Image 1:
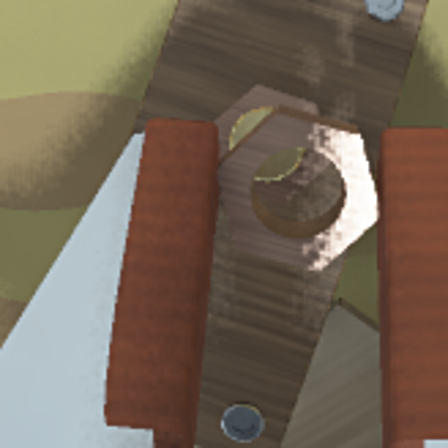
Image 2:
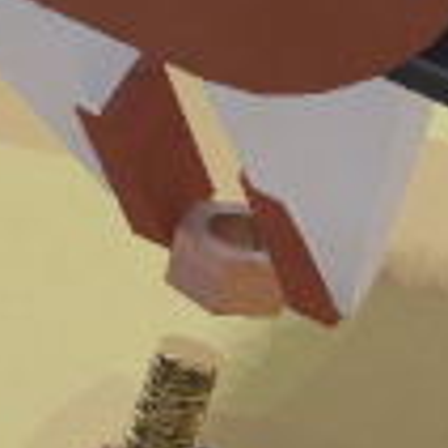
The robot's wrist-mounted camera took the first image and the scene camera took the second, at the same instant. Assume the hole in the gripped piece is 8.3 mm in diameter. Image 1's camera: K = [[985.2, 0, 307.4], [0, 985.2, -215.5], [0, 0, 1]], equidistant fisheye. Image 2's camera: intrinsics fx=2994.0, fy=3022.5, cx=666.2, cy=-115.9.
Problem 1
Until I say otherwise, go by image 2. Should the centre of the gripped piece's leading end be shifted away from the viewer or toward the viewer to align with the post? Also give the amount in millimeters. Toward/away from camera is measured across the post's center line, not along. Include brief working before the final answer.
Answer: Leading end at (229, 287), post at (191, 350)
Gap along the axis ≈ 9.5 mm
Pushed straight on, it lands at (202, 368)
Its miss has a component of 13.9 px toward the viewer
Scale that way ≈ 3.27 px/mm
Offset = 13.9 / 3.27 = 4.3 mm
Final answer: away, 4.3 mm

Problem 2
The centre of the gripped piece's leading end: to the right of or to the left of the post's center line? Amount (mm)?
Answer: right, 1.8 mm

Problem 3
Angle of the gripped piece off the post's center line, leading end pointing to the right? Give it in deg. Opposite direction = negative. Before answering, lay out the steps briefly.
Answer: Leading end at (229, 287)
10 mm back along its center line: (250, 204)
If it were straight, that would be at (258, 201)
The difference has a component of 6.8 px to the left
At about 9.41 px/mm, that's 6.8 / 9.41 = 0.7 mm
Its back end leans asin(0.7 / 10) = 4° that way, so its leading end points to the right
Final answer: 4

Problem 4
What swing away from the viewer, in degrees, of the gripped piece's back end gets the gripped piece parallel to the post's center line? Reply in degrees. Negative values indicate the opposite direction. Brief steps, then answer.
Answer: Leading end at (229, 287)
10 mm back along its center line: (250, 204)
If it were straight, that would be at (258, 201)
The difference has a component of 4.1 px toward the viewer
At about 2.82 px/mm, that's 4.1 / 2.82 = 1.5 mm
Its back end leans asin(1.5 / 10) = 9° that way, so its leading end points away from the viewer
Final answer: 9
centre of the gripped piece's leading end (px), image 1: (298, 178)
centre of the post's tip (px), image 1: (266, 144)
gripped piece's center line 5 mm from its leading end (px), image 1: (298, 189)
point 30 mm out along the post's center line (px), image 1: (256, 143)
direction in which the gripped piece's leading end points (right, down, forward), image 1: [0.00, 0.20, 0.98]
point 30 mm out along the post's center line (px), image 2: (276, 96)
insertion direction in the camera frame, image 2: [-0.33, 0.93, 0.16]
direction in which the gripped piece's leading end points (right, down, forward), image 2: [-0.27, 0.91, 0.31]
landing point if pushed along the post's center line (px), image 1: (297, 176)

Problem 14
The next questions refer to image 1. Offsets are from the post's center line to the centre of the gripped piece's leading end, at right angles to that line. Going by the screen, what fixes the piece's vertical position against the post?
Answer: Bring it higher

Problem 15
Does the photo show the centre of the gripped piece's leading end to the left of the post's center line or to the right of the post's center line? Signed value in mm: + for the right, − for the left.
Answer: 3.2

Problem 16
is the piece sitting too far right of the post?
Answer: yes
